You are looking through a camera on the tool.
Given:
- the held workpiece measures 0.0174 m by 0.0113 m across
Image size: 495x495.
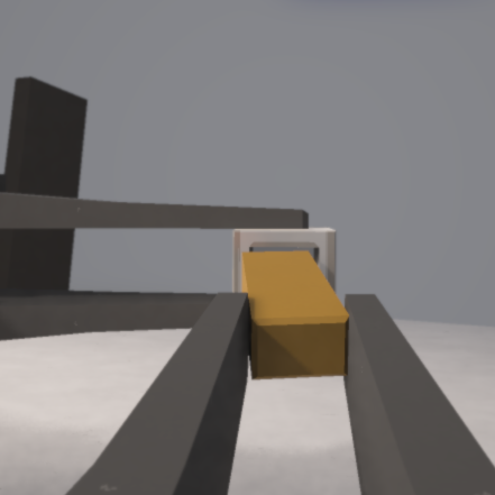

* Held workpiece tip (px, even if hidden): (274,271)
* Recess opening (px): (284,270)
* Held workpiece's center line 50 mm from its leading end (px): (301,348)
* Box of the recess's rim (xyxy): [249, 247, 319, 294]
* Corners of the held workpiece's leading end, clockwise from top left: (245,254), (304,253), (303,287), (245,289)
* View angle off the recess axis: 6 degrees
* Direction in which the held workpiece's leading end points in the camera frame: [-0.12, -0.11, 0.99]
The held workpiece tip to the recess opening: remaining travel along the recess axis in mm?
Unclear when looking along the axis: roughly 0 to 5 mm. A look from the side would settle it.
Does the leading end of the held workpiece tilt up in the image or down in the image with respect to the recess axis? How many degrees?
Up, 9 degrees
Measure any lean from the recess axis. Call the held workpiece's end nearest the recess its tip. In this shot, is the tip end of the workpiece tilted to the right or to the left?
It's tilted to the left.
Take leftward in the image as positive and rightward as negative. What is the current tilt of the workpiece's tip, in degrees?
6°
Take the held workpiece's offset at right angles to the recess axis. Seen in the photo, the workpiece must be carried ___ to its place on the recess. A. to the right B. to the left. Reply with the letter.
A
